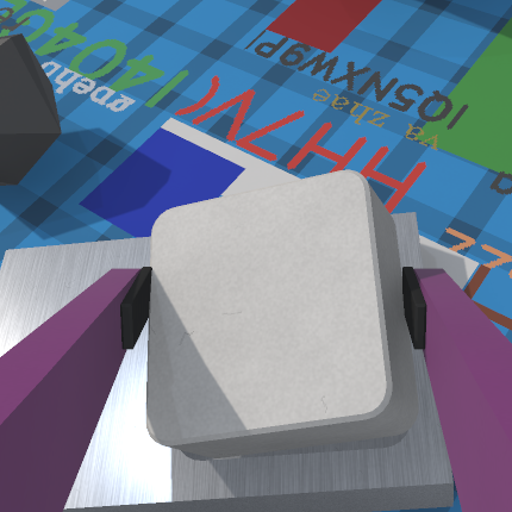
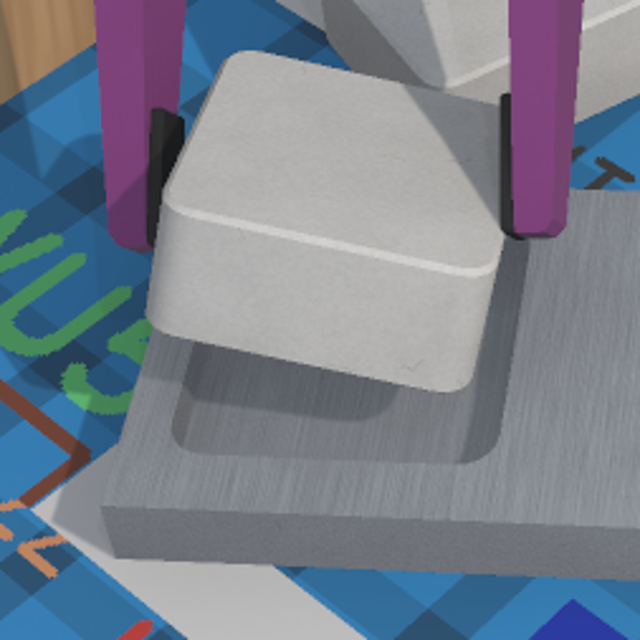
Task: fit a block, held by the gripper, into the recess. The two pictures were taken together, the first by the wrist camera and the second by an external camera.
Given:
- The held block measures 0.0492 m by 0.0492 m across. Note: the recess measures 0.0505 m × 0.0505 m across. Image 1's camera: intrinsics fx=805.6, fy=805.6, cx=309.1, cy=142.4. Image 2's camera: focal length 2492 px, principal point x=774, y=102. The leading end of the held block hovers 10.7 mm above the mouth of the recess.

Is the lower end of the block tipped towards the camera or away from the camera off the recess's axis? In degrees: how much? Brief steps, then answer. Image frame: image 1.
Lower end at x=298, y=329
20 mm back along its center line: x=263, y=304
If it were straight, that would be at x=284, y=278
The difference has a component of 16.0 px towards the camera
At about 4.2 px/mm, that's 16.0 / 4.2 = 3.8 mm
Its top leans asin(3.8 / 20) = 11° that way, so its lower end points away from the camera
=> 11° away

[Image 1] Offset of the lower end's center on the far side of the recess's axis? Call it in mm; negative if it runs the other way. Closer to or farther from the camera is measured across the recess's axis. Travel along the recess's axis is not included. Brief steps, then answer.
Image 1: lower end at x=298, y=329, recess at x=291, y=345
Image 2: lower end at x=332, y=276, recess at x=356, y=332
Let g be the gap along the axis, d the offset away from image 1's camera, and s the offset to the right in image 1
s ≈ 2.4 mm
In image 1 it looks 3.0 mm out along the axis: 0.5 g + 0.86 d - 0.01 s = 3.0
In image 2 it looks 9.3 mm out along the axis: 0.66 g - 0.75 d + 0.05 s = 9.3
Solving: g = 10.8 mm, d = -2.8 mm
=> -2.8

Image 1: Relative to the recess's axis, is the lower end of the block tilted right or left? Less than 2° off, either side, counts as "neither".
right

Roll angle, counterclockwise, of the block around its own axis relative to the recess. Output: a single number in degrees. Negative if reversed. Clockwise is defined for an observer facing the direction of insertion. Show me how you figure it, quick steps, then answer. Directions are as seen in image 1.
Across its lower end, its midline runs from x=292, y=229 to x=305, y=443
Matched to the recess, that would run from x=291, y=229 to x=306, y=443
So it's rolled about 1° clockwise
=> -1
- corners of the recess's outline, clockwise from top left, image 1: x=193, y=264, x=391, y=246, x=413, y=445, x=174, y=462
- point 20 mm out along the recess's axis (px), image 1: x=278, y=299
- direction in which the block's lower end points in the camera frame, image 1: [0.33, 0.44, 0.83]
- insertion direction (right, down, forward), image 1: [0.12, 0.68, 0.72]
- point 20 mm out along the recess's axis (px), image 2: x=342, y=246
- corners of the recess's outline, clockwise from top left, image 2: x=231, y=211, x=534, y=222, x=495, y=466, x=162, y=452
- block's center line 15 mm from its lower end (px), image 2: x=347, y=196
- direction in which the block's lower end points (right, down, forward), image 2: [-0.24, 0.84, 0.48]
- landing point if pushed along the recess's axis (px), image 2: x=340, y=321
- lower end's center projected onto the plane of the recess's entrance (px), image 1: x=304, y=353

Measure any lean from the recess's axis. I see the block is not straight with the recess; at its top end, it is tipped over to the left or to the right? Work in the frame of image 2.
It is tipped to the right.

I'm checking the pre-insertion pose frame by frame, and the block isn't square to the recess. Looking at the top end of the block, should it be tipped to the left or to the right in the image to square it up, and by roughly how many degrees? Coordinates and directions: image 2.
To the left, about 17°
